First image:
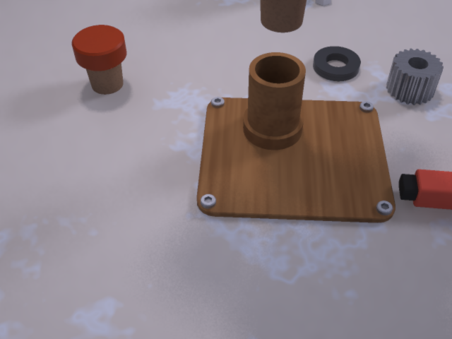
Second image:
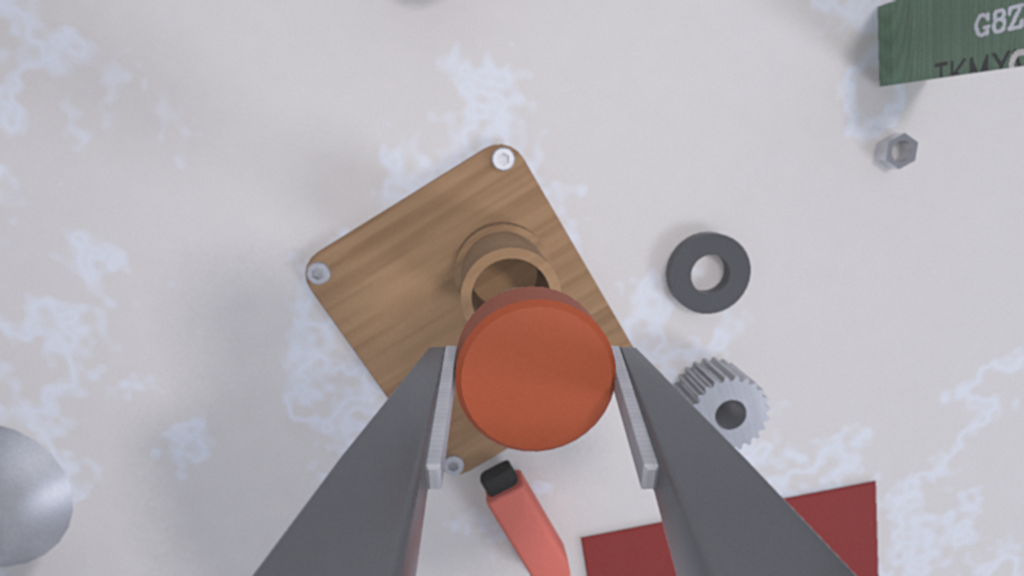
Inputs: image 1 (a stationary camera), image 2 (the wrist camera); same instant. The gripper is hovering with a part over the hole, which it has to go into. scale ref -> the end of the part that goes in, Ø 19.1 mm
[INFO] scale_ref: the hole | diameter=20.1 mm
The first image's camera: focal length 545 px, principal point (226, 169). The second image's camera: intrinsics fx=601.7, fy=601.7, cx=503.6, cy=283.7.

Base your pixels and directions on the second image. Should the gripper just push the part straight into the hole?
Yes. It's lined up and straight, so slide it straight in.
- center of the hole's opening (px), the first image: (277, 69)
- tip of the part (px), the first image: (281, 20)
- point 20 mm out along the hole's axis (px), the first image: (280, 31)
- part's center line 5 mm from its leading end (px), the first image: (282, 9)
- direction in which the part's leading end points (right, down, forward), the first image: [0.01, 0.66, 0.75]
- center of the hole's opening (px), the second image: (511, 297)
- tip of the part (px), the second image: (520, 327)
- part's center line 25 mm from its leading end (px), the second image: (533, 369)
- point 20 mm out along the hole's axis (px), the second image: (518, 319)
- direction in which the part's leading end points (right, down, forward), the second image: [-0.06, -0.22, 0.97]
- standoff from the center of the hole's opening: 25.1 mm
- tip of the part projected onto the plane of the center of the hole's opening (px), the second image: (511, 298)
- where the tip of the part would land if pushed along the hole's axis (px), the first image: (277, 69)
